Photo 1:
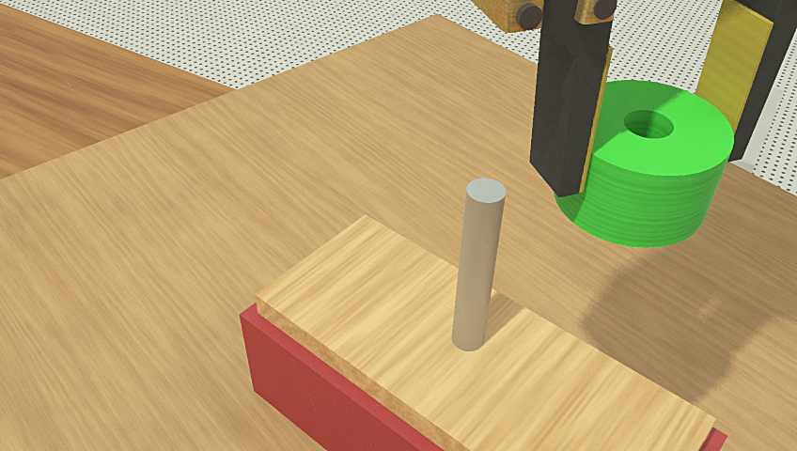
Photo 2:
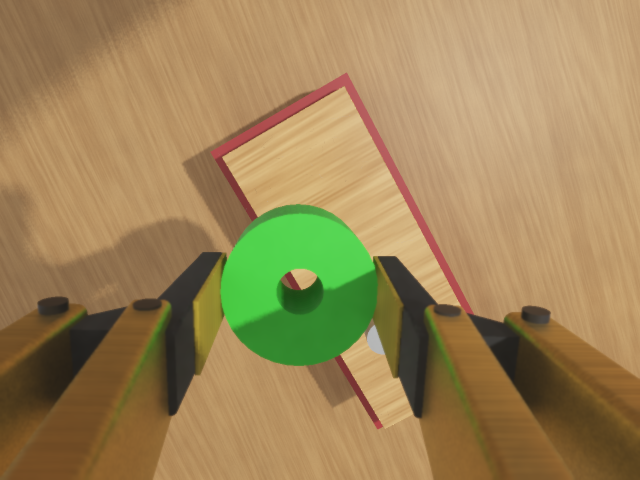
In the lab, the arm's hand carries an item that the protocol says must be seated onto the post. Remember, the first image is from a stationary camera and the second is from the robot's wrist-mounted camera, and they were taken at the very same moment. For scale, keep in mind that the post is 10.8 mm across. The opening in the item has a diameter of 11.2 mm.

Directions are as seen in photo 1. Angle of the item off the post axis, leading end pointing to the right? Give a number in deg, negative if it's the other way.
0

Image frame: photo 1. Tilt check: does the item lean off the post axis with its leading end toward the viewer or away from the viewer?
away

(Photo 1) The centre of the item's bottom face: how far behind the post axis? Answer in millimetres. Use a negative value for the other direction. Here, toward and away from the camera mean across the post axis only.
-4.2

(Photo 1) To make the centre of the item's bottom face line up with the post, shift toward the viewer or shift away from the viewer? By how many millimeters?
4.2 mm away
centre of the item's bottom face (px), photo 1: (628, 195)
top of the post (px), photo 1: (486, 190)
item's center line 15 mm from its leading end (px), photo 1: (641, 147)
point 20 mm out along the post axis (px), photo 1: (493, 128)
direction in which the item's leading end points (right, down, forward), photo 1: [0.00, 0.72, 0.69]
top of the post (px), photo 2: (384, 338)
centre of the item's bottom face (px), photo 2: (298, 270)
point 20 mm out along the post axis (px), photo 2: (396, 367)
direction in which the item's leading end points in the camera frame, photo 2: [-0.06, -0.17, 0.98]
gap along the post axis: 10.0 mm
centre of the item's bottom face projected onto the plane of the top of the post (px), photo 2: (298, 261)
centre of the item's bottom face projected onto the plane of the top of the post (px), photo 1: (619, 225)
